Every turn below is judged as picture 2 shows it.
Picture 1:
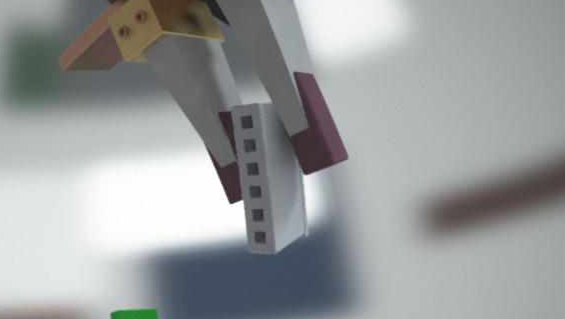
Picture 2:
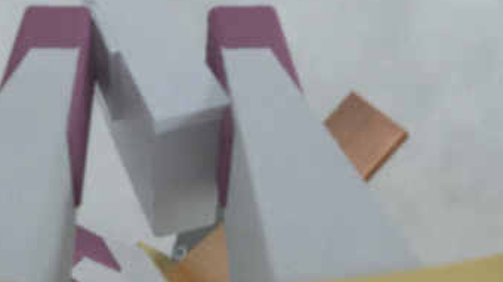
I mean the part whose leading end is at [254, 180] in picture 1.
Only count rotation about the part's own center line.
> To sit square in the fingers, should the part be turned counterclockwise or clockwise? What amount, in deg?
clockwise, 17.8 deg
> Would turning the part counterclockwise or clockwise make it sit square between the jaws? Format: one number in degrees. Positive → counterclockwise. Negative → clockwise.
-17.8
